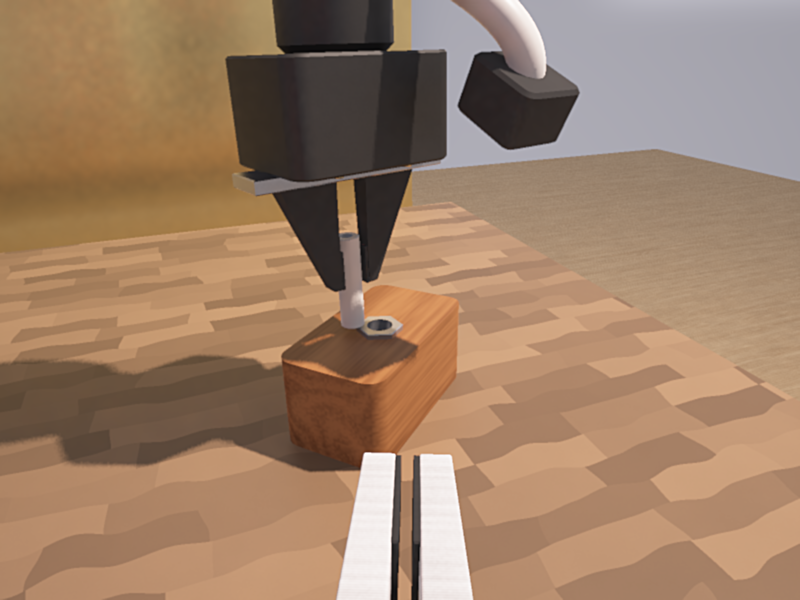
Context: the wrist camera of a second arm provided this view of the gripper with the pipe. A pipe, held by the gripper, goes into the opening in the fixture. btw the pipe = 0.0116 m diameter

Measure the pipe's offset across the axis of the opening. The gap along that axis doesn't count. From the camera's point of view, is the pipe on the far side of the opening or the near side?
The far side

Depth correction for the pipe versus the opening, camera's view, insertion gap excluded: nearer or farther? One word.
nearer

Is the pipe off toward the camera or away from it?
away

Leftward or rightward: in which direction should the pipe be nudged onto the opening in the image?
Rightward
